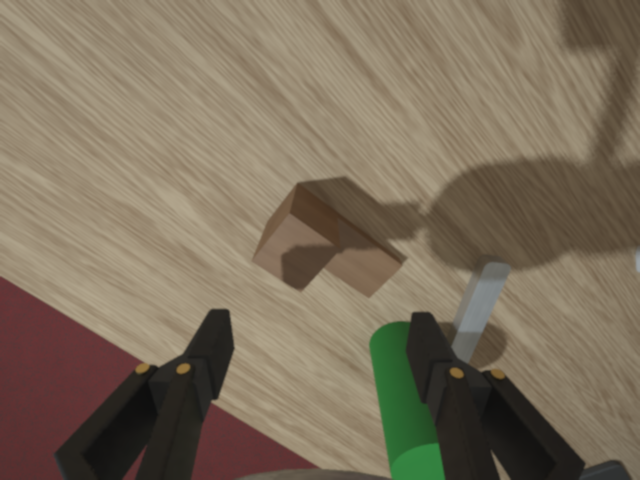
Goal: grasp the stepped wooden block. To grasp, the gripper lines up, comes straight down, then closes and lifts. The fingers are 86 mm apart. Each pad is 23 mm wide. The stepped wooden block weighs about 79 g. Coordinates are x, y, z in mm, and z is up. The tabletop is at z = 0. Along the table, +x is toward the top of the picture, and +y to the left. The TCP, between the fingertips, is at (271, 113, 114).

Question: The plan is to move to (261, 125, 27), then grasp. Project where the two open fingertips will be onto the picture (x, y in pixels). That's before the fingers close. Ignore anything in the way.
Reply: (246, 259) and (362, 260)

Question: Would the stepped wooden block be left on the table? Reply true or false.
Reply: true

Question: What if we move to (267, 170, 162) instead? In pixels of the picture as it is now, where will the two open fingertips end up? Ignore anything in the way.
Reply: (47, 425) and (281, 429)

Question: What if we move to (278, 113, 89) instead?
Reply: (242, 288) and (399, 290)

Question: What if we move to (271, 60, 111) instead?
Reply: (339, 325) and (512, 328)

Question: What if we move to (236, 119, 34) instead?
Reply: (256, 292) and (370, 294)

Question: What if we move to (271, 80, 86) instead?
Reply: (302, 296) and (454, 298)

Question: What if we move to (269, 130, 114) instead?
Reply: (197, 332) and (371, 335)

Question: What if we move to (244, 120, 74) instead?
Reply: (241, 318) and (376, 320)

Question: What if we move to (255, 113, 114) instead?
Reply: (236, 354) and (404, 356)
